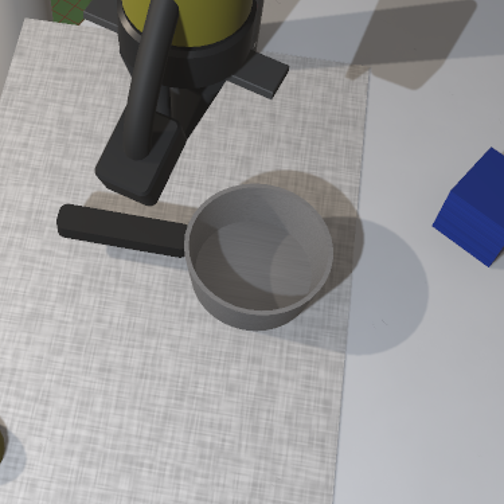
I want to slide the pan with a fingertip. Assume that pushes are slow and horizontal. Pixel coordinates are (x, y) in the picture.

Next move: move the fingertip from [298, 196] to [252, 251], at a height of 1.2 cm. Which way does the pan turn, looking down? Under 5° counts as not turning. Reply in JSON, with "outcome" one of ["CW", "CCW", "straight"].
{"outcome": "straight"}
